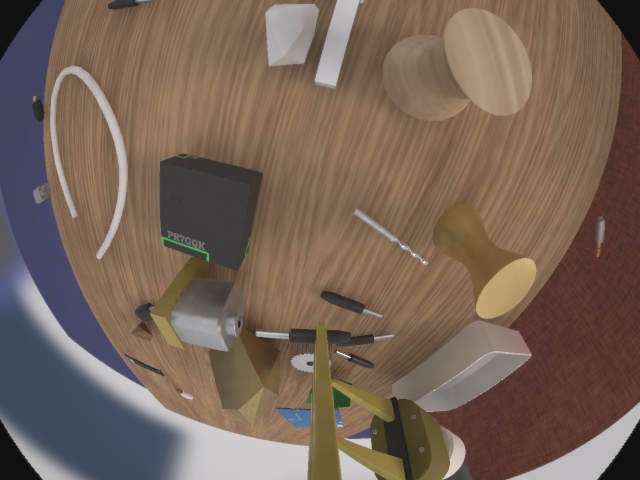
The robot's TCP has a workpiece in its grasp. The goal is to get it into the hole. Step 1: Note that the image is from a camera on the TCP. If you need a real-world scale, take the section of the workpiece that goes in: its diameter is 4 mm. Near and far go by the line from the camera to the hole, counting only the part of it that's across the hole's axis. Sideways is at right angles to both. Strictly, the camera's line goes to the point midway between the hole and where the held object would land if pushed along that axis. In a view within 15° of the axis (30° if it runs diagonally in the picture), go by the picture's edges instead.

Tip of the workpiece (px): (255, 332)
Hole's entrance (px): (239, 324)
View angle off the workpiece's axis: 78.2 degrees
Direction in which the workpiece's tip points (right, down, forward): [-1.00, -0.05, -0.05]
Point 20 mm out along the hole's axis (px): (274, 328)
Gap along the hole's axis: 10.9 mm
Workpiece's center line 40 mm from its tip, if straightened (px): (333, 339)
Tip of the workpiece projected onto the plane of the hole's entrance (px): (236, 329)

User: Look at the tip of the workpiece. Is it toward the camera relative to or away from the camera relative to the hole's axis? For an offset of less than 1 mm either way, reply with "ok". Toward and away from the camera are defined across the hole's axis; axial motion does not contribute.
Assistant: Toward

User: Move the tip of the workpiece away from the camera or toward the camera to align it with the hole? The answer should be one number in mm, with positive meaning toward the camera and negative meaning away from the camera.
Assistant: -3.5
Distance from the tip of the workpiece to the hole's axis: 4.8 mm
